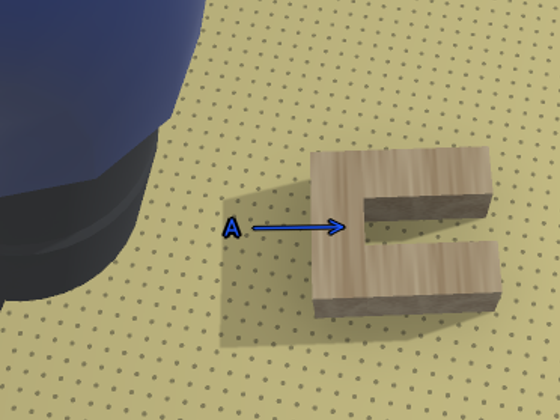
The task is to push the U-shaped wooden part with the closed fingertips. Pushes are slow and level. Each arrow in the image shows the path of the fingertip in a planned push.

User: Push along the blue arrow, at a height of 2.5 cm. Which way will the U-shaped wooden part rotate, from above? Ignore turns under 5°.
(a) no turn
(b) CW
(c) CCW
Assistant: a
